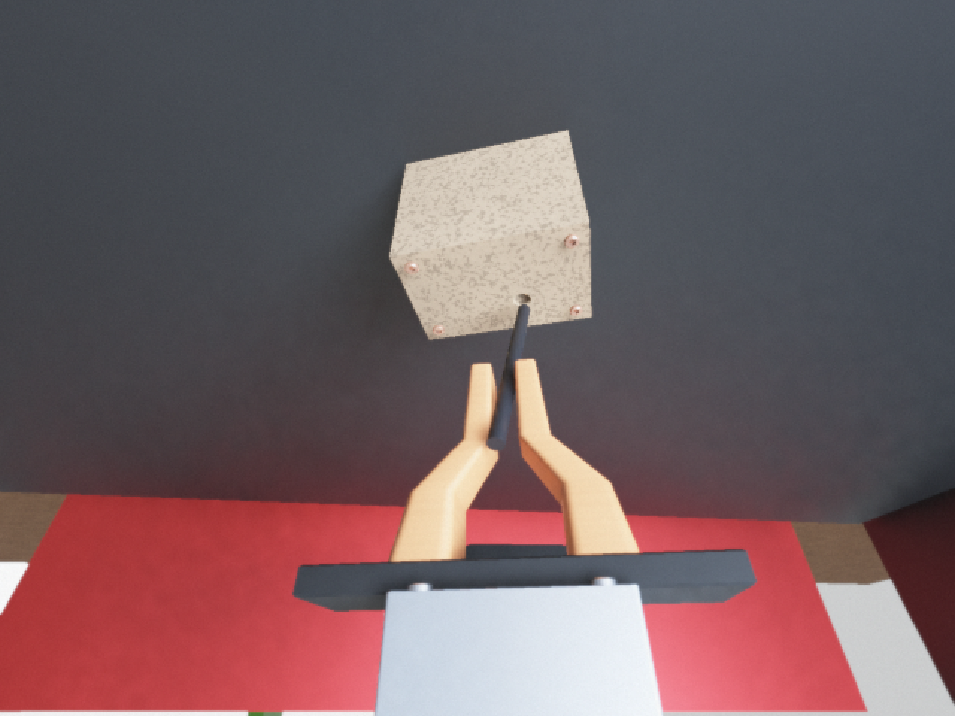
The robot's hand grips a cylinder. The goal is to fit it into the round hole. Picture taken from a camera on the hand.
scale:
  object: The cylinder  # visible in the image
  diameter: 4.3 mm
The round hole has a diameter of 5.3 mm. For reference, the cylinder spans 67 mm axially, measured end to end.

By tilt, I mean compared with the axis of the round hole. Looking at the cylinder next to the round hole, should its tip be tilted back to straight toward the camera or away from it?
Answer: Its tip should be tilted back toward the camera.
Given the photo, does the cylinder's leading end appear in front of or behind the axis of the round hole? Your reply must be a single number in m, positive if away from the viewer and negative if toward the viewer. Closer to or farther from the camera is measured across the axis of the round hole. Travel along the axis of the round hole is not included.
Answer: 0.0004
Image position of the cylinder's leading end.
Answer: [524, 309]
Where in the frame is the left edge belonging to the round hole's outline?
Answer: [514, 300]
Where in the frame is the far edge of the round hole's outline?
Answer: [522, 305]
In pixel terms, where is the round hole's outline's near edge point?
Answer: [521, 294]
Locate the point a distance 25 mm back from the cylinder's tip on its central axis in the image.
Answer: [516, 347]
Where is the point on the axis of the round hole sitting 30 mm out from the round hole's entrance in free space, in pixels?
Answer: [527, 369]
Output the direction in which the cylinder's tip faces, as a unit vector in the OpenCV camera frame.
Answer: [0.18, -0.55, 0.82]
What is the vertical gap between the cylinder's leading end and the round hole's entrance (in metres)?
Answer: 0.0043
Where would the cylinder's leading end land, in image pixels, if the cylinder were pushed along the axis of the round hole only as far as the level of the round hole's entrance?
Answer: [523, 300]
